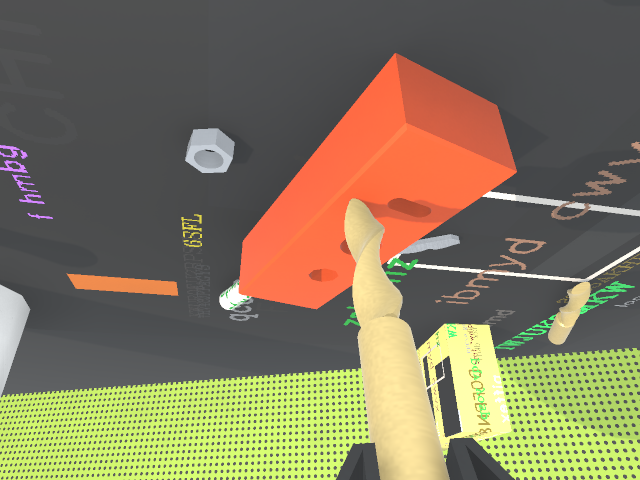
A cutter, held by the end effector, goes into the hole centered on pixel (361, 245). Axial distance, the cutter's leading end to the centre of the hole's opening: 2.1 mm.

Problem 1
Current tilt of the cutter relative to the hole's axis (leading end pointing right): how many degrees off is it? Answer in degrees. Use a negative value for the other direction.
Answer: -3.4
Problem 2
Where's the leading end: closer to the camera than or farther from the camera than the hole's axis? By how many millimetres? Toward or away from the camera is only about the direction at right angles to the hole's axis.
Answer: 23.1 mm closer
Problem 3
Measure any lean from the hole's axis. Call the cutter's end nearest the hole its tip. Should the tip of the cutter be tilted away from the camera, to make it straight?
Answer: No
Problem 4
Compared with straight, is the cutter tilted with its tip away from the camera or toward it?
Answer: It's tilted with its tip away from the camera.
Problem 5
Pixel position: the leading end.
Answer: (361,212)
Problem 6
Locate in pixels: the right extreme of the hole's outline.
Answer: (382,244)
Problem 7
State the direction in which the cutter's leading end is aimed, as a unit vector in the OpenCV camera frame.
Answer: [-0.02, -0.56, 0.83]
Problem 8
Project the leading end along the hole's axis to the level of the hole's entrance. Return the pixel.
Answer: (360,206)
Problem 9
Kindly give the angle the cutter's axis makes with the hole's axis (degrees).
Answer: 25.1
